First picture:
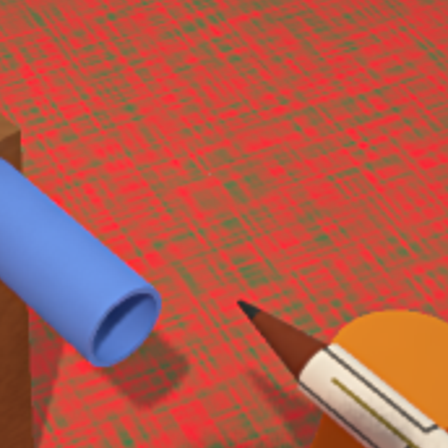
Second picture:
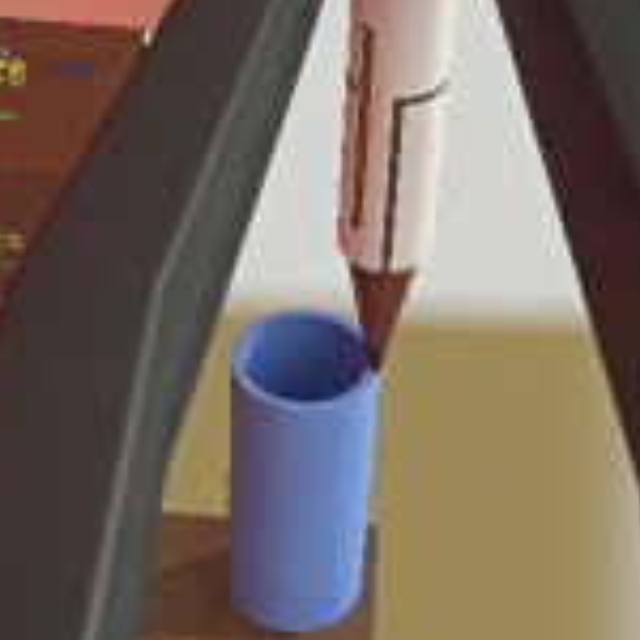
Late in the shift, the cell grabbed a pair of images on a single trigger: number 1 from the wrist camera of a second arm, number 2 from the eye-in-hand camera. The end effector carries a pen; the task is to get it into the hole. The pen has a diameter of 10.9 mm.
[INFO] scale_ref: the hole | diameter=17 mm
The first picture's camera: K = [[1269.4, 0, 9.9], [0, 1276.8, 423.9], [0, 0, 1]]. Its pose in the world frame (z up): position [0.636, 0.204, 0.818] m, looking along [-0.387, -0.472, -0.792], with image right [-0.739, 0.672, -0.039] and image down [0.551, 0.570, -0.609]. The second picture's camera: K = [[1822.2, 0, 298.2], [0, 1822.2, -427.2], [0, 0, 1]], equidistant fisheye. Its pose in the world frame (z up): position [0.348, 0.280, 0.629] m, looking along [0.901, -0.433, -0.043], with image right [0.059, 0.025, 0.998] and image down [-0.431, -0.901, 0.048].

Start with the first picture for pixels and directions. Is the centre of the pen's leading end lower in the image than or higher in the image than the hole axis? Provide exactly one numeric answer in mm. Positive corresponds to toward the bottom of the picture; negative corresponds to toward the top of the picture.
-18.6
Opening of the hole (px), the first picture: (124, 327)
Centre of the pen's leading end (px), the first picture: (239, 301)
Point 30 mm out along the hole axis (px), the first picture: (226, 419)
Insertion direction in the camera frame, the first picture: [-0.60, -0.62, 0.50]
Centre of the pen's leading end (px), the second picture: (374, 371)
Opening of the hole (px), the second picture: (304, 357)
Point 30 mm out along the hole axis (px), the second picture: (312, 190)
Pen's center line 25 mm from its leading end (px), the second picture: (386, 219)
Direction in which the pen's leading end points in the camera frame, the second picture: [-0.03, 0.94, 0.34]
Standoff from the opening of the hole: 14.8 mm
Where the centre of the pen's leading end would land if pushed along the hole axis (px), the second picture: (367, 450)
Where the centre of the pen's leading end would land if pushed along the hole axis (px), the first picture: (188, 259)
